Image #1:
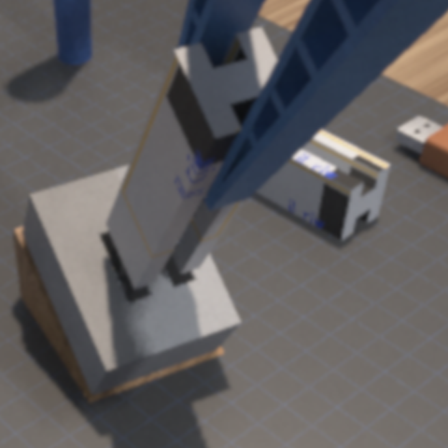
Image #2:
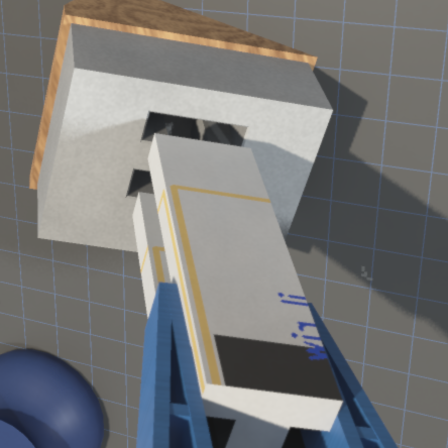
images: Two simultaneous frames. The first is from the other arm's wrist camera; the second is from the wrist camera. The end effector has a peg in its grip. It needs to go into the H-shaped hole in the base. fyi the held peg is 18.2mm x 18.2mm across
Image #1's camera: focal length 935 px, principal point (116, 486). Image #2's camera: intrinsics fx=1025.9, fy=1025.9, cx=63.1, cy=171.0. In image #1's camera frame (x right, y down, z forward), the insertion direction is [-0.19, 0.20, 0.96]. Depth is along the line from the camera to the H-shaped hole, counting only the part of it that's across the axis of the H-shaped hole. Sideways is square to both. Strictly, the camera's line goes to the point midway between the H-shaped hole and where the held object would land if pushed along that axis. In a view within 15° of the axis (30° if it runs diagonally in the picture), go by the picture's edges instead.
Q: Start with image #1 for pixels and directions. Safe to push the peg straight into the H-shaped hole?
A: Yes. It's lined up and straight, so slide it straight in.
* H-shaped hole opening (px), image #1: (148, 257)
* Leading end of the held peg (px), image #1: (153, 245)
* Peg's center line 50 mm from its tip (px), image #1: (213, 130)
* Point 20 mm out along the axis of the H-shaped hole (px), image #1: (167, 219)
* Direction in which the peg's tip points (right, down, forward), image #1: [-0.20, 0.21, 0.96]
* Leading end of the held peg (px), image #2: (190, 182)
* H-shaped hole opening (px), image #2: (186, 163)
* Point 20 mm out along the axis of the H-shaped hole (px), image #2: (201, 221)
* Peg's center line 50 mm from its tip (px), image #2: (235, 363)
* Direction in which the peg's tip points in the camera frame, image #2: [-0.02, -0.52, 0.86]
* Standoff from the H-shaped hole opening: 6.6 mm
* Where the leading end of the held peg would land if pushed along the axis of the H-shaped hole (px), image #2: (186, 164)
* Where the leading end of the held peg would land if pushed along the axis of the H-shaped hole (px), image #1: (146, 257)
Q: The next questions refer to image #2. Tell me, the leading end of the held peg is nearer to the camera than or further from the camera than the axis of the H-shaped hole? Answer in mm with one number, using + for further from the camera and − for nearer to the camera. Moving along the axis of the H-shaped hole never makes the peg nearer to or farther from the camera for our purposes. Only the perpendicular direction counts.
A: +0.2
